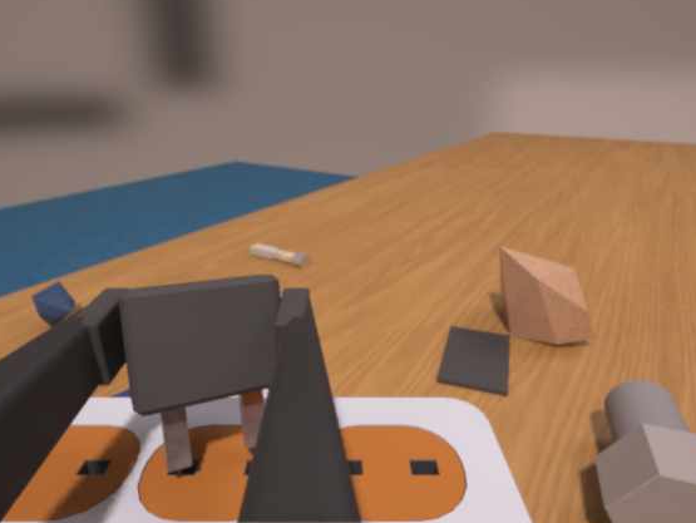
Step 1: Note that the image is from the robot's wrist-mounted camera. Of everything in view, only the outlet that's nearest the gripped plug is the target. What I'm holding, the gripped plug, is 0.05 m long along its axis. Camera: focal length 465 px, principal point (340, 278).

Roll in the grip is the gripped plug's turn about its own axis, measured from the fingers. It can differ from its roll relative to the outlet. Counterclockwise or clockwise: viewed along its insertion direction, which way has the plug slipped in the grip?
It has slipped counterclockwise in the grip.
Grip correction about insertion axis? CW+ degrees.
+27°
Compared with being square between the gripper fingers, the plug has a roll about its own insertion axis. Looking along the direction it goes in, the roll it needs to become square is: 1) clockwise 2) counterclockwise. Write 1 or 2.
1
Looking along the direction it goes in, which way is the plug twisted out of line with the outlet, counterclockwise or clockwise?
It's twisted 28° counterclockwise out of line.
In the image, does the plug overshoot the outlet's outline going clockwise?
No.
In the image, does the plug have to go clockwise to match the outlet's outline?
Yes.
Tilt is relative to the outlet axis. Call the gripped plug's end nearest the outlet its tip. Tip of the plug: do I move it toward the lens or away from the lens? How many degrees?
Away from the lens, 21°
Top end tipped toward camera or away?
away
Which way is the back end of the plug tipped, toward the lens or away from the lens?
Away from the lens
